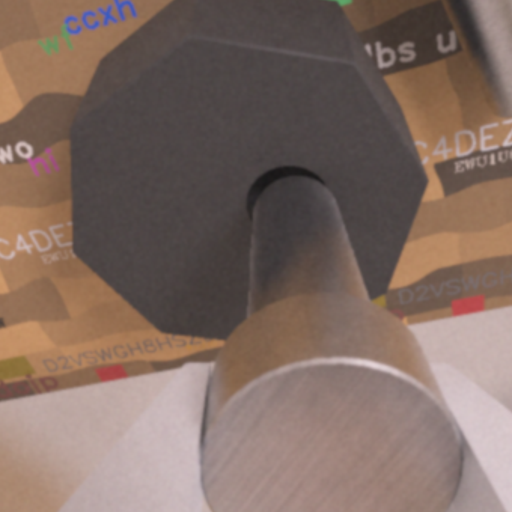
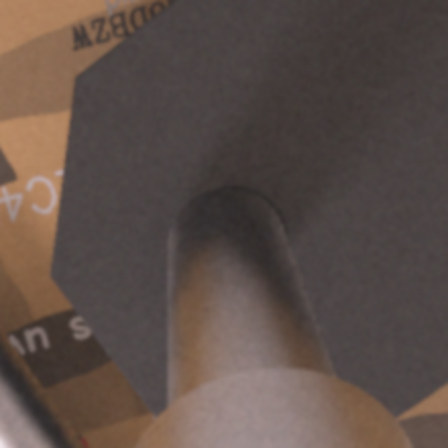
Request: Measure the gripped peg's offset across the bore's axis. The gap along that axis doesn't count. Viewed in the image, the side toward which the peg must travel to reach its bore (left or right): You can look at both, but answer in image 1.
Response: Left
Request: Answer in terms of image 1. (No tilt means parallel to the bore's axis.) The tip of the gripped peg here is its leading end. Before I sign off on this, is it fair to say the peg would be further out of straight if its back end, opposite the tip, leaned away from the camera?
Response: No
